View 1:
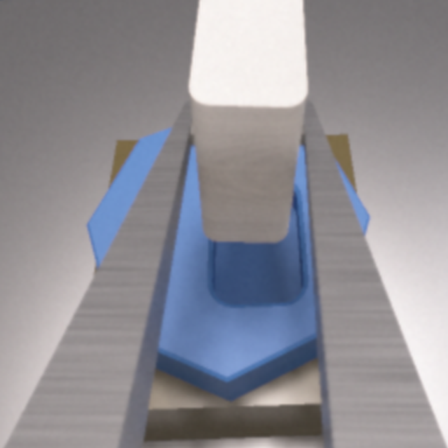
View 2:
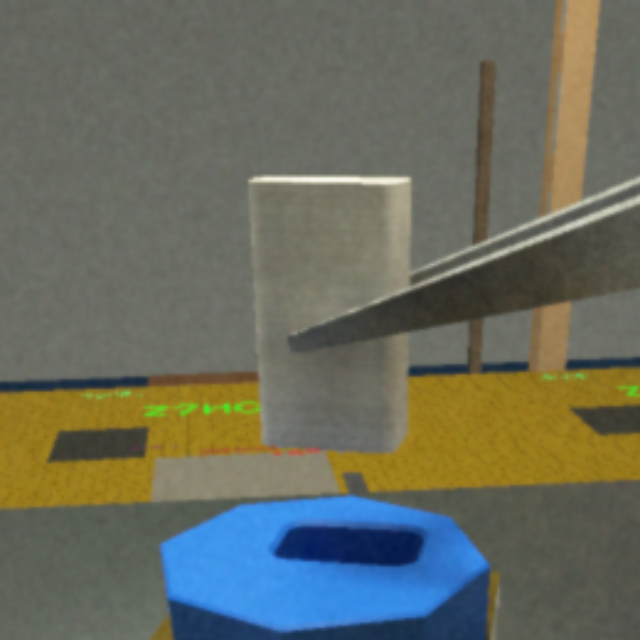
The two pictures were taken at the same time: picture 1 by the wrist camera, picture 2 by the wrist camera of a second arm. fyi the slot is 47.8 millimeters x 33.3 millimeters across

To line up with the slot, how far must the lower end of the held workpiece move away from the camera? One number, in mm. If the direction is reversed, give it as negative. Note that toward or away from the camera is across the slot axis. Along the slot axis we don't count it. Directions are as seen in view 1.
-3.2
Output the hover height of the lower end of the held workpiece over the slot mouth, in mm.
35.2 mm
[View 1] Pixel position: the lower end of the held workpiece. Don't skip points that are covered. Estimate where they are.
[246, 182]
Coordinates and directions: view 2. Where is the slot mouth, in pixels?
[349, 541]
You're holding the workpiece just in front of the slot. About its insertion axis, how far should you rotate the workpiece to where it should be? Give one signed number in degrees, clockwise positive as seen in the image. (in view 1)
-2°
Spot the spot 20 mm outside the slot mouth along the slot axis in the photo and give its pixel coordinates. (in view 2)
[348, 483]
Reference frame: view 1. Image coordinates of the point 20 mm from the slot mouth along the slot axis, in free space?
[256, 211]
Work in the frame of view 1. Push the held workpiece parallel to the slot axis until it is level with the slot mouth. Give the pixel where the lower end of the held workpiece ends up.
[248, 229]
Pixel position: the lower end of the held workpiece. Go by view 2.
[335, 438]
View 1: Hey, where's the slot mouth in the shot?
[256, 236]
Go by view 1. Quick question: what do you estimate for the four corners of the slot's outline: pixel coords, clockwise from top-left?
[214, 181], [296, 179], [305, 300], [211, 303]
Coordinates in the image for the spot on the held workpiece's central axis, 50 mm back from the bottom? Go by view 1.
[248, 90]
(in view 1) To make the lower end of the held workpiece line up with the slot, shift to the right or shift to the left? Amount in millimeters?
right, 3.0 mm
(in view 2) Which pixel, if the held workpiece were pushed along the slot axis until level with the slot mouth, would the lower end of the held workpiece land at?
[338, 544]
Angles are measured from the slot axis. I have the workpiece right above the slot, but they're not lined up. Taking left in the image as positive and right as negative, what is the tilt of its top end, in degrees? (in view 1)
-2°
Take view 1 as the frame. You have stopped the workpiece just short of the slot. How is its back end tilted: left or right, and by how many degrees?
Right, 2°
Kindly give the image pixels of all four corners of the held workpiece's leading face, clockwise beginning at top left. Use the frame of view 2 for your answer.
[258, 446], [283, 424], [409, 431], [393, 454]
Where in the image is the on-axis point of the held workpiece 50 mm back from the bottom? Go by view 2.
[332, 263]
